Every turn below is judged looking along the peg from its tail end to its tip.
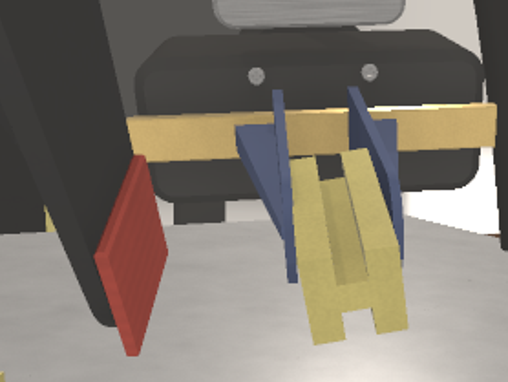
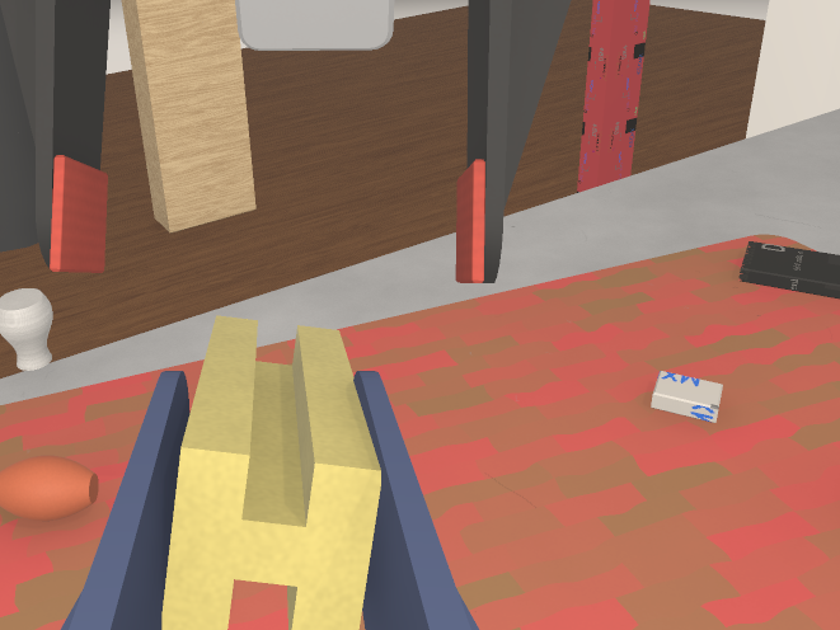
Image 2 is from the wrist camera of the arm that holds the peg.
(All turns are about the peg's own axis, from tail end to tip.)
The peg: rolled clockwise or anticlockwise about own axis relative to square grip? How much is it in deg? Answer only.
clockwise, 7.1°
